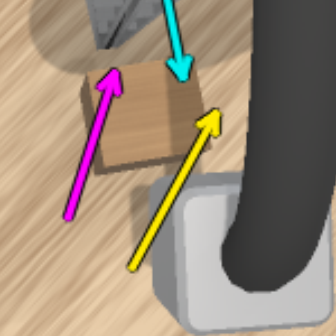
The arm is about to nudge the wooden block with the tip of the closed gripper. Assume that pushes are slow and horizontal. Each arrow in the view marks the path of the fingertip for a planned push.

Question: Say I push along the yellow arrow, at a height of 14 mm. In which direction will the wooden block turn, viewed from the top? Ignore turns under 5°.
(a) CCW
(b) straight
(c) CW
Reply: a
